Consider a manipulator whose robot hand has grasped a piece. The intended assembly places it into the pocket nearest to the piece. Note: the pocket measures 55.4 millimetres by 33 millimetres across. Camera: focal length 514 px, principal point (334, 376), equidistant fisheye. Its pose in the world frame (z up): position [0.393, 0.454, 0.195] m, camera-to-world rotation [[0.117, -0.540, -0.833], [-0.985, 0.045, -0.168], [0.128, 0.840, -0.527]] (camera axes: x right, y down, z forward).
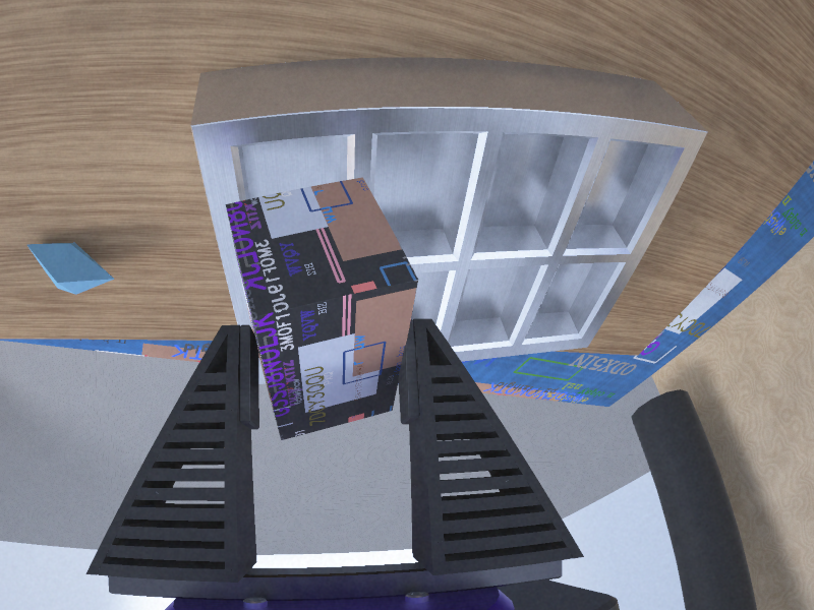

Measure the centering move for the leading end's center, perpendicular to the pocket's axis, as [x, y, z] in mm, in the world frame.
[-13.2, -3.3, 0.0]
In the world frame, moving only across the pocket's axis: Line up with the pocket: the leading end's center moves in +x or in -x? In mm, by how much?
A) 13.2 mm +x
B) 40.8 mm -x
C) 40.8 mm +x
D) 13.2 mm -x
D
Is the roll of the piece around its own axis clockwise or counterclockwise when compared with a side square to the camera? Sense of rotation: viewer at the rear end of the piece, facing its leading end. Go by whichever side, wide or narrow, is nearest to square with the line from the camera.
Clockwise
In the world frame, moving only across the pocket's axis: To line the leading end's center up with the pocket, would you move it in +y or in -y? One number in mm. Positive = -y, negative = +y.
3.3
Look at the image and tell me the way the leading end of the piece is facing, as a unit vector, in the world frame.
[0.00, 0.16, -0.99]
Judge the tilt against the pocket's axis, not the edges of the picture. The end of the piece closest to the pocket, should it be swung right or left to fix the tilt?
It should be swung right.
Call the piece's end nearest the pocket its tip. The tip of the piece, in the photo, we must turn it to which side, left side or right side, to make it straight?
right
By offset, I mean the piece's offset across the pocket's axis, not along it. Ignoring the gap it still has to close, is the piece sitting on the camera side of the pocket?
Yes
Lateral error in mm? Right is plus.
-1.2 mm
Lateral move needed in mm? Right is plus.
1.2 mm
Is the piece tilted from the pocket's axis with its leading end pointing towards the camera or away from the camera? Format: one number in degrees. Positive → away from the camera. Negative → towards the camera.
-1
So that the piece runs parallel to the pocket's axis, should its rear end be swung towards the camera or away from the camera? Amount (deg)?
Towards, 1°
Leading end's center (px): (301, 270)
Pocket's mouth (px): (298, 213)
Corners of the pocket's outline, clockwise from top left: (237, 150), (348, 140), (346, 266), (258, 275)
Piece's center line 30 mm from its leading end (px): (333, 362)
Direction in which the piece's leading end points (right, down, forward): [-0.28, -0.82, 0.49]
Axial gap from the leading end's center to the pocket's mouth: 39.4 mm
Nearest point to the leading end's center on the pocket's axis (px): (309, 302)
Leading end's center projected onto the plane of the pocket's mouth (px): (290, 182)
